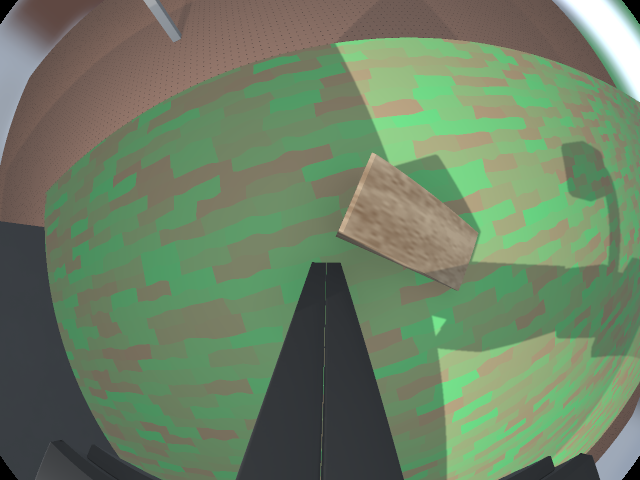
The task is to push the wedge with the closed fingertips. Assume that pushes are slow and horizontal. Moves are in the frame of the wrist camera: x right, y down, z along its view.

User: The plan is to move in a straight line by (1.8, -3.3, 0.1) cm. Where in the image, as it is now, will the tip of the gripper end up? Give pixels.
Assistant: (358, 211)

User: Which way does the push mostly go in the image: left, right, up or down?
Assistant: up

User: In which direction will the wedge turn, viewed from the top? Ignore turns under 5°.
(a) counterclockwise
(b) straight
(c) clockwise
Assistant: c
